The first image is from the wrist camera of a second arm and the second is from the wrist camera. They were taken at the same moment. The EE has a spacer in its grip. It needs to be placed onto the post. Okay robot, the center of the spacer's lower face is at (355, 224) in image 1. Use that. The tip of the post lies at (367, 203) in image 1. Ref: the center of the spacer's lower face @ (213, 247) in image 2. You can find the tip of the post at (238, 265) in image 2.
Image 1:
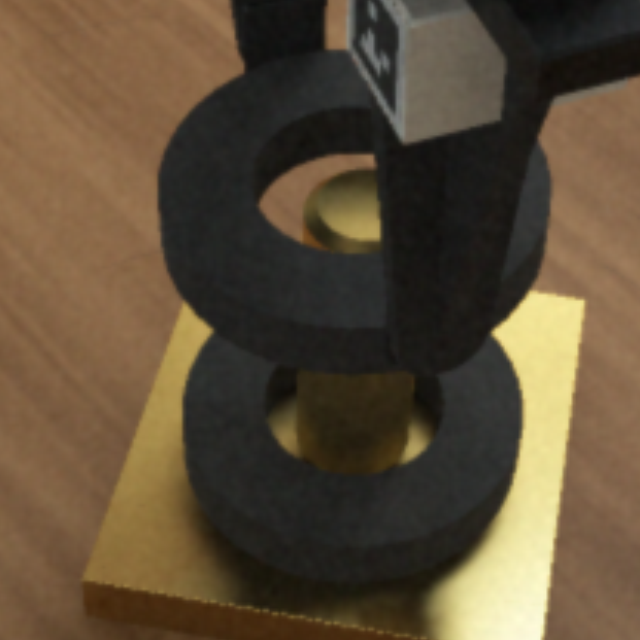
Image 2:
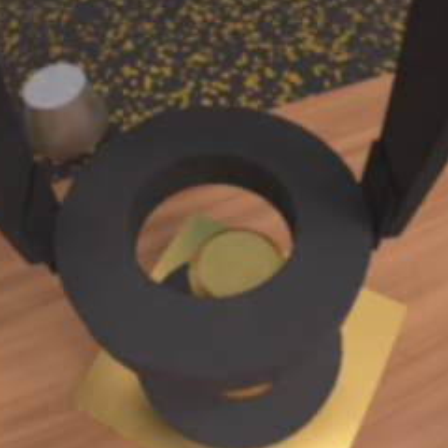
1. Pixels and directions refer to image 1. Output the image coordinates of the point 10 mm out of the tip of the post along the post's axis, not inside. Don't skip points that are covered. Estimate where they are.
(370, 154)
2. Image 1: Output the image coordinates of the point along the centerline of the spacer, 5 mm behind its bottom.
(355, 200)
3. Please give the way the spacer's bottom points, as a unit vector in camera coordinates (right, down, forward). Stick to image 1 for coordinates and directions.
[-0.06, 0.78, 0.62]
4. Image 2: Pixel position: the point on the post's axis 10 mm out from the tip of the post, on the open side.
(239, 239)
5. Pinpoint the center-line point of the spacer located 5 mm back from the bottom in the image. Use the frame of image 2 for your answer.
(212, 233)
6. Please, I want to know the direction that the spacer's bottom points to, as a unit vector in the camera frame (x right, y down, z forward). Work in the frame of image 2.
[-0.01, 0.54, 0.84]
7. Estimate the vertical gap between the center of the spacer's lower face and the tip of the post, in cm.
0.1 cm
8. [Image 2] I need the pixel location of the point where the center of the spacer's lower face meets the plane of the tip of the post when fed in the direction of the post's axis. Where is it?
(214, 250)
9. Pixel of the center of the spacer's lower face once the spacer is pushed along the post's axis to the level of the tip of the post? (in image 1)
(354, 229)
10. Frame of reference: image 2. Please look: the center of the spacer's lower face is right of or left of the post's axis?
left
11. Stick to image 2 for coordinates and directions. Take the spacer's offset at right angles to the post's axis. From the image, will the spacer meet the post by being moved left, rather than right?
No
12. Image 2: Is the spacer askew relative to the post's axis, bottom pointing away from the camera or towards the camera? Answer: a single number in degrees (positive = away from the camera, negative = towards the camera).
-2
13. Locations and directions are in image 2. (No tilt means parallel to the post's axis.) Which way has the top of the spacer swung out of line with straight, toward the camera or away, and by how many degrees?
Away from the camera, 2°
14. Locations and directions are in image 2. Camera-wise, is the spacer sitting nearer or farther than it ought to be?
farther
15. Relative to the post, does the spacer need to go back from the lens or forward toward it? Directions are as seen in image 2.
Forward toward the lens, 4 mm.
